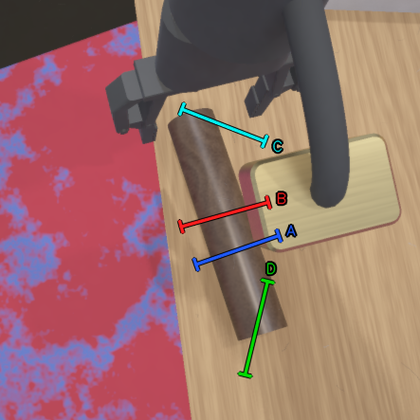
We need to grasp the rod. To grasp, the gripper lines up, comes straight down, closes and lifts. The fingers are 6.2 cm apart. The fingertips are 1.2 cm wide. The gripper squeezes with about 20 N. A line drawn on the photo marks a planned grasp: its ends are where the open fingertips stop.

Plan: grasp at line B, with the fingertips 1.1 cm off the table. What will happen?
It's held firmly, and lifts cleanly.
